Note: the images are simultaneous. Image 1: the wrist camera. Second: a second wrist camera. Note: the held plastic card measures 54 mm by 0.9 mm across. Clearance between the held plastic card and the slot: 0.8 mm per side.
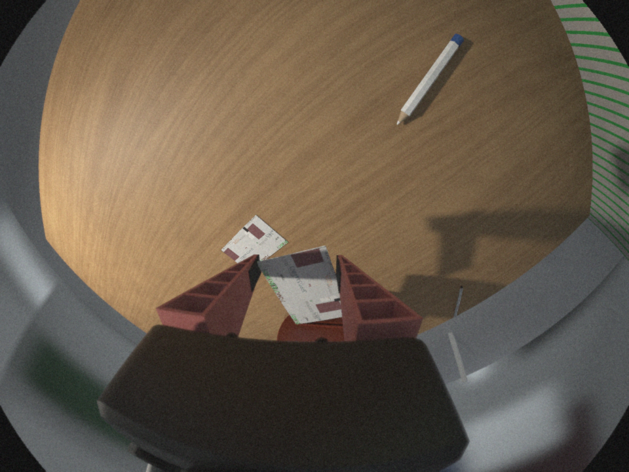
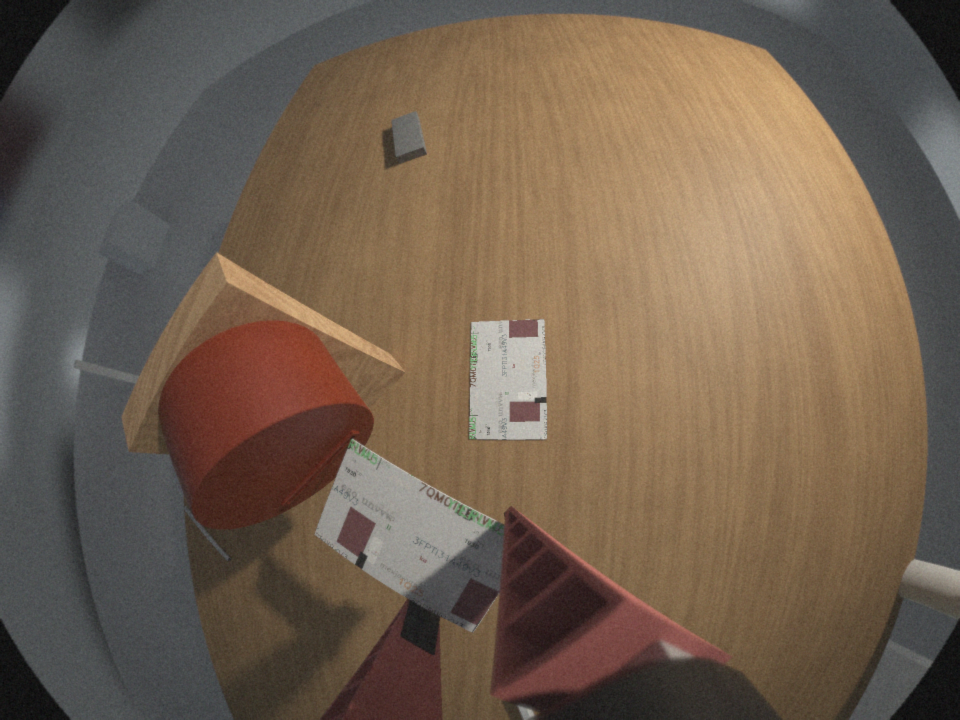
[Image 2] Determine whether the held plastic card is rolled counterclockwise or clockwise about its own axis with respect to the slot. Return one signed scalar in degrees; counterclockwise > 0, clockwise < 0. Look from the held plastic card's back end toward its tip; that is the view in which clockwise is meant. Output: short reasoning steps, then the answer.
Across its tip, its midline runs from (315, 531) to (350, 441)
Matched to the slot, that would run from (314, 532) to (351, 441)
So it's rolled about 2° counterclockwise
=> 2
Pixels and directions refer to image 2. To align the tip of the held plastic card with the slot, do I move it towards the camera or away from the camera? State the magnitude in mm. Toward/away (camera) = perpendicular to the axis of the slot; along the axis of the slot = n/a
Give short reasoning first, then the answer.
Image 2: tip at (331, 489), slot at (318, 472)
Image 1: tip at (322, 320), slot at (324, 323)
Let g be the gap along the axis, d the offset away from image 2's camera, and s the offset to the right in image 2
s ≈ 0.8 mm
In image 2 it looks 9.7 mm out along the axis: 0.95 g + 0.32 d = 9.7
In image 1 it looks 3.2 mm out along the axis: 0.53 g + 0.76 d + 0.37 s = 3.2
Solving: g = 11.7 mm, d = -4.3 mm
=> Away, 4.3 mm
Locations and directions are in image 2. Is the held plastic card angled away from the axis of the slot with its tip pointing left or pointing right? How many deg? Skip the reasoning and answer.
Left, 18 degrees
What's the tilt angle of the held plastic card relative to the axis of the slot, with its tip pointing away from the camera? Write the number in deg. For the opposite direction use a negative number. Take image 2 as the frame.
12
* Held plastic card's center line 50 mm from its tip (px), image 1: (305, 287)
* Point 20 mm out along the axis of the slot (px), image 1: (326, 312)
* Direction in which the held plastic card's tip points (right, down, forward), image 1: [0.30, 0.79, 0.54]
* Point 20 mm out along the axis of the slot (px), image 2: (341, 506)
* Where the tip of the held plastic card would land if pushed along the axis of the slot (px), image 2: (317, 469)
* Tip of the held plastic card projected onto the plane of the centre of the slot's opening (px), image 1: (321, 326)
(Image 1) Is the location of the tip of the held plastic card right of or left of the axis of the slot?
Left
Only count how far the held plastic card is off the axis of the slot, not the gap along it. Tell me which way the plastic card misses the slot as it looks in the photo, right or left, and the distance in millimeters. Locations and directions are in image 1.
Left, 2.6 millimeters
